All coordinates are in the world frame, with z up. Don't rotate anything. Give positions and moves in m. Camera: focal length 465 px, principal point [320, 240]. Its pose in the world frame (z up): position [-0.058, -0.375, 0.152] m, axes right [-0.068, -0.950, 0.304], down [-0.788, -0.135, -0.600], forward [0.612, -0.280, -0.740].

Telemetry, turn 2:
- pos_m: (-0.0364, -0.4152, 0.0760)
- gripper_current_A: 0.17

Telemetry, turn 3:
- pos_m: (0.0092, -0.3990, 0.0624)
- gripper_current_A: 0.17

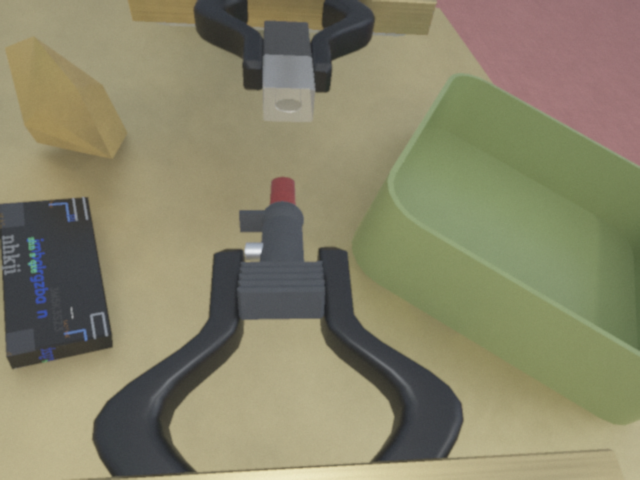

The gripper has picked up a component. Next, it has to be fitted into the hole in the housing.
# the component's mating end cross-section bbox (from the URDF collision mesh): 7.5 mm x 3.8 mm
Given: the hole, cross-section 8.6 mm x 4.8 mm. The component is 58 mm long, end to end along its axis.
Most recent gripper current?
0.17 A
